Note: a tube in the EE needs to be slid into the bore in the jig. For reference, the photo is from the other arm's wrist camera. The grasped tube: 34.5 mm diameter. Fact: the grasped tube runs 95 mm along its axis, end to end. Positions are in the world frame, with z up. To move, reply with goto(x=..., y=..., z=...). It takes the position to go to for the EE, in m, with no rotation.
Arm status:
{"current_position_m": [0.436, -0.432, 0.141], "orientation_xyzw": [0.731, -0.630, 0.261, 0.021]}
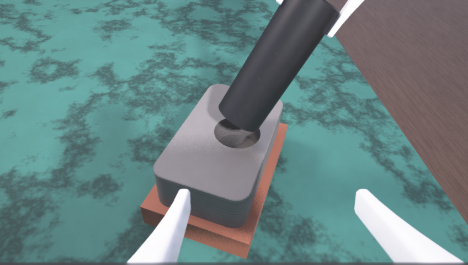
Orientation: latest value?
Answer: [0.731, -0.630, 0.261, 0.021]

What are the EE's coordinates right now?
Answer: [0.436, -0.432, 0.141]

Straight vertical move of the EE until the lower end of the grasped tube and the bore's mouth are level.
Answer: goto(x=0.436, y=-0.432, z=0.126)
